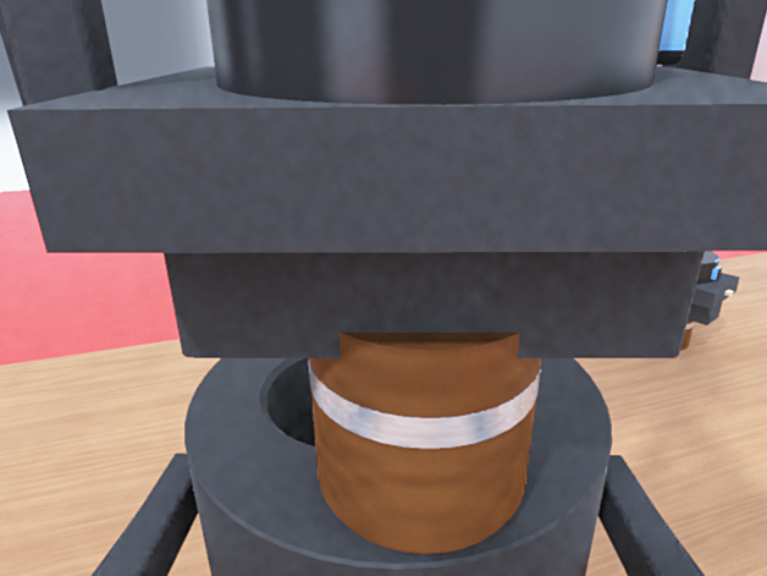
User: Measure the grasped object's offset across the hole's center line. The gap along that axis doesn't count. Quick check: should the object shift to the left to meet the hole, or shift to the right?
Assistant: It should shift to the left.
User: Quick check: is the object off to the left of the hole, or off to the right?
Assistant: It's off to the right.
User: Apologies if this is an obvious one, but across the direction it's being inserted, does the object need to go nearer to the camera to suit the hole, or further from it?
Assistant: further
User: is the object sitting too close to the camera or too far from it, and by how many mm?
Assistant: too close to the camera, 21.3 mm
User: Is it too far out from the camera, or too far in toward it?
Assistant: Too far in toward the camera, 21.3 mm.
